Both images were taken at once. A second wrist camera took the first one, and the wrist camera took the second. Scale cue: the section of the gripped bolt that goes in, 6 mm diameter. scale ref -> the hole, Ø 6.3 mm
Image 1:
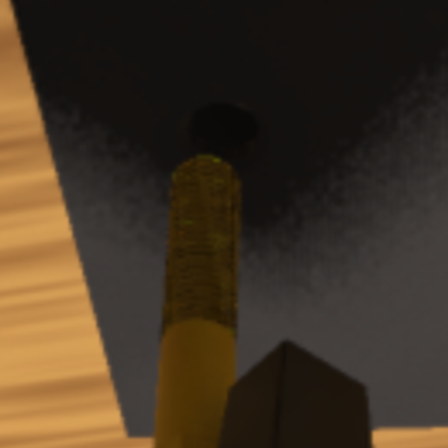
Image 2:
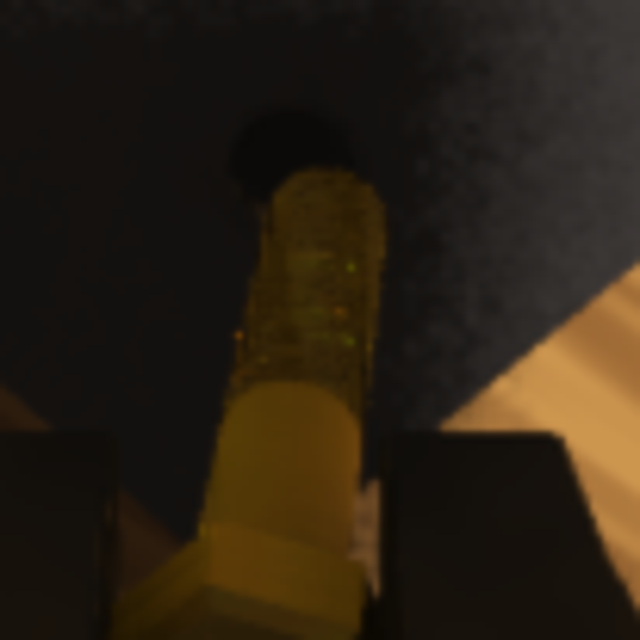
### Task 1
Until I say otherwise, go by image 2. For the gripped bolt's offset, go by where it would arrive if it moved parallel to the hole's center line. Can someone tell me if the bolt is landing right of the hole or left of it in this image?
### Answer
It's landing right of it.

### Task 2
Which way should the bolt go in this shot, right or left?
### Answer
It should go left.

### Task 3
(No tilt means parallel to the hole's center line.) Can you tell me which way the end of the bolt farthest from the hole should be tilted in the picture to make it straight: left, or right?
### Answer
Right

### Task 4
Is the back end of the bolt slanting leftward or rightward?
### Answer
It slants leftward.
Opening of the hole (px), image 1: [223, 138]
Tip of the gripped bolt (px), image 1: [205, 183]
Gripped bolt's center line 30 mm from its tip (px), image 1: [195, 422]
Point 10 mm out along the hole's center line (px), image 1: [214, 212]
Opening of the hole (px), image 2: [291, 175]
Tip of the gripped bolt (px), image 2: [327, 221]
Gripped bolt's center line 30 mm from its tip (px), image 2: [272, 549]
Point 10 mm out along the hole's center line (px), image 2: [294, 262]
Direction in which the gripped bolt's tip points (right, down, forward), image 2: [0.09, -0.36, 0.93]
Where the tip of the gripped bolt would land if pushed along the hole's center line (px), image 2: [324, 180]
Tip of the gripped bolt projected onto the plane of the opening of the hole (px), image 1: [210, 148]

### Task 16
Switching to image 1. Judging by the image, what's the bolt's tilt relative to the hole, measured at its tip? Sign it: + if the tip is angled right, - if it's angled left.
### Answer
-3°

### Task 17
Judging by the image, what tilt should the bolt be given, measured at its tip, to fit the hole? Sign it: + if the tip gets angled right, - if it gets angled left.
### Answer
3°

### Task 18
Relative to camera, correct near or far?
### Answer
Near

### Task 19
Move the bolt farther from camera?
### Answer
No
